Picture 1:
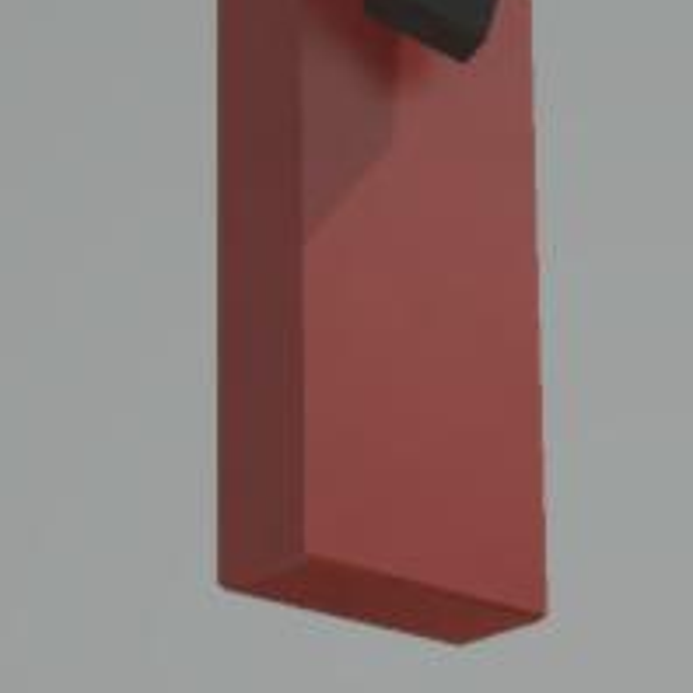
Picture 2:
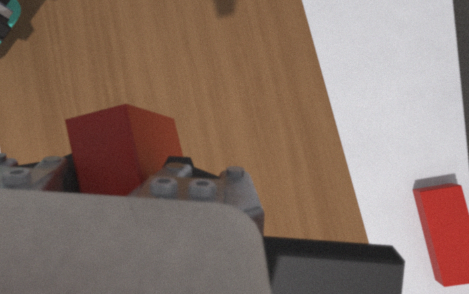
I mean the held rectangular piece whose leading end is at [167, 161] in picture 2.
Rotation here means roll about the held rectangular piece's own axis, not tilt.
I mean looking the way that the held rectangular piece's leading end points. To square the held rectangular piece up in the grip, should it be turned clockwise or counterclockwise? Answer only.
clockwise

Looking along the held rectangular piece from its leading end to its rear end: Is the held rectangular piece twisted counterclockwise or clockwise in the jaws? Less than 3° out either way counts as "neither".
clockwise

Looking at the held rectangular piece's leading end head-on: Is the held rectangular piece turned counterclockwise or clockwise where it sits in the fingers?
clockwise
